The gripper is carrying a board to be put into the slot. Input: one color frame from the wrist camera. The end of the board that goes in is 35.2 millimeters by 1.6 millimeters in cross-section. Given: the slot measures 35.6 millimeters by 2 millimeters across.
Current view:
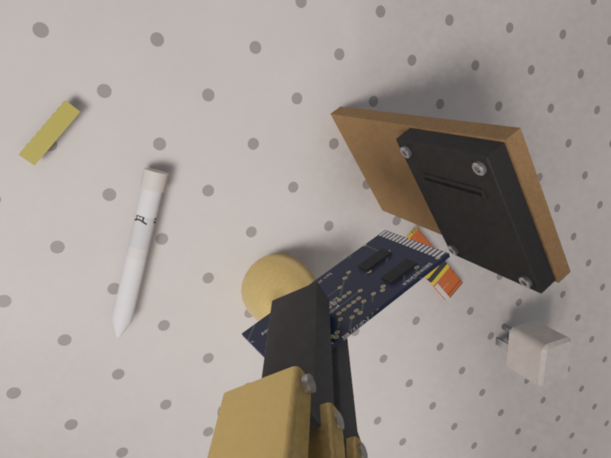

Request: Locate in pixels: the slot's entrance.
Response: (450, 186)
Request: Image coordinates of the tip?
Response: (415, 242)
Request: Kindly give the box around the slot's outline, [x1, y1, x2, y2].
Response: [423, 176, 482, 196]
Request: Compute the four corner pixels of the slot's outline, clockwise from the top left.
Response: (423, 176), (480, 192), (482, 196), (425, 180)
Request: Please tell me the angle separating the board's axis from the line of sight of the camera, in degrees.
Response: 63 degrees
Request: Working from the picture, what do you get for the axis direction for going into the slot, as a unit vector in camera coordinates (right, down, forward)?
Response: [0.77, -0.61, 0.21]
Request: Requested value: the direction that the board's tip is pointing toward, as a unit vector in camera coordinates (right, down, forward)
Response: [0.78, -0.53, 0.32]
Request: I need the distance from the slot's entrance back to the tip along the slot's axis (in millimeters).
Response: 34.8 mm
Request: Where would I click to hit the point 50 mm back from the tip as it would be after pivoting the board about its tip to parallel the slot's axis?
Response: (311, 330)
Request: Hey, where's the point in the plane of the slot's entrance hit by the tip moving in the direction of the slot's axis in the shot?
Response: (481, 185)
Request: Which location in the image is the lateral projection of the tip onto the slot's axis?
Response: (389, 237)
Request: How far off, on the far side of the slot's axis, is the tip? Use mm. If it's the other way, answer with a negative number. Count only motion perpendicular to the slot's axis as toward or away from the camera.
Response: -19.3
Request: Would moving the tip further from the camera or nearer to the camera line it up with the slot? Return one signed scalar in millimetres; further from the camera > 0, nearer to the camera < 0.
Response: 19.3
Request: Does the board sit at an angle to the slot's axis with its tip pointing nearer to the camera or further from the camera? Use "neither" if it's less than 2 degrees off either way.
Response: further
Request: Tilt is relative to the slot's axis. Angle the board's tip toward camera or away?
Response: toward
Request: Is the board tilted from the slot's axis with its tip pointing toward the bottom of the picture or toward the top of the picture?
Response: down
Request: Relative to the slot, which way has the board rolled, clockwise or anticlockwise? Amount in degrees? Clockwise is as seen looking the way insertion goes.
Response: clockwise, 1 degree
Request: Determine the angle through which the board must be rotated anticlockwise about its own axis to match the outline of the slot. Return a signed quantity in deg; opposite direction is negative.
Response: 1
